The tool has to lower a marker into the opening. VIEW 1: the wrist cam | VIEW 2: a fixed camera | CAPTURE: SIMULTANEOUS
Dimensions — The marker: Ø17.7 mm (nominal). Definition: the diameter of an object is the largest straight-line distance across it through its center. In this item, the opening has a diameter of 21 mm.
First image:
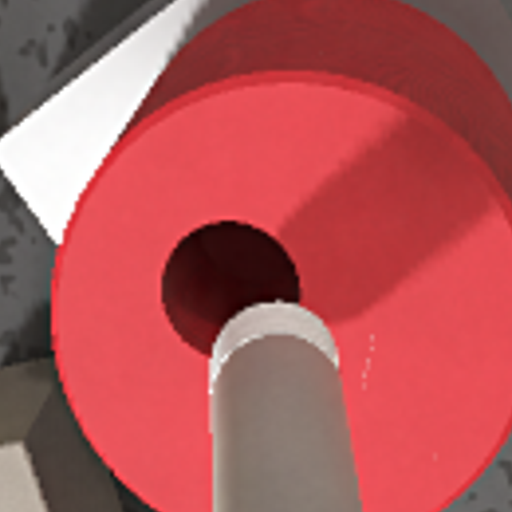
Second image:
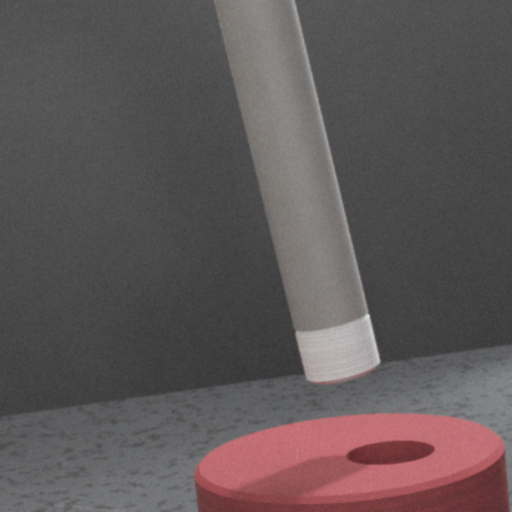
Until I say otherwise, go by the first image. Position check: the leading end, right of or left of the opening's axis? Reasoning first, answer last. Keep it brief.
Leading end at [274, 362], opening at [230, 292]
Gap along the axis ≈ 19.4 mm
Pushed straight in, it lands at [288, 313]
Its miss has a component of 61.7 px right
Scale that way ≈ 6.74 px/mm
Offset = 61.7 / 6.74 = 9.2 mm
Final answer: right
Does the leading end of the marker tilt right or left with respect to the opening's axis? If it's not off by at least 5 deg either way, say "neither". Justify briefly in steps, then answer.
Leading end at [274, 362]
30 mm back along its center line: [281, 451]
If it were straight, that would be at [248, 451]
The difference has a component of 31.4 px right
At about 7.95 px/mm, that's 31.4 / 7.95 = 3.9 mm
Its tail end leans asin(3.9 / 30) = 7° that way, so its leading end points left
Final answer: left
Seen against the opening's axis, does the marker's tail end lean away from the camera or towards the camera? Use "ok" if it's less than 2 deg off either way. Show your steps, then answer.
Leading end at [274, 362]
30 mm back along its center line: [281, 451]
If it were straight, that would be at [248, 451]
The difference has a component of 10.1 px towards the camera
At about 7.42 px/mm, that's 10.1 / 7.42 = 1.4 mm
Its tail end leans asin(1.4 / 30) = 3° that way, so its leading end points away from the camera
Final answer: towards
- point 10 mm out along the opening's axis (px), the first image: [221, 316]
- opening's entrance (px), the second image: [390, 452]
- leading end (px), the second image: [344, 373]
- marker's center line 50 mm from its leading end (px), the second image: [294, 166]
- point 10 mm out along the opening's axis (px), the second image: [386, 410]
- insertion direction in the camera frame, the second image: [0.10, 0.99, 0.10]
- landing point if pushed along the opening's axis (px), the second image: [351, 454]
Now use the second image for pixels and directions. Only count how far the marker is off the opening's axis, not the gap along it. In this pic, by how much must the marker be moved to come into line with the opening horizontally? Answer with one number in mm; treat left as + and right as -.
-9.0 mm
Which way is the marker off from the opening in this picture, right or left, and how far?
Left, 9.0 mm
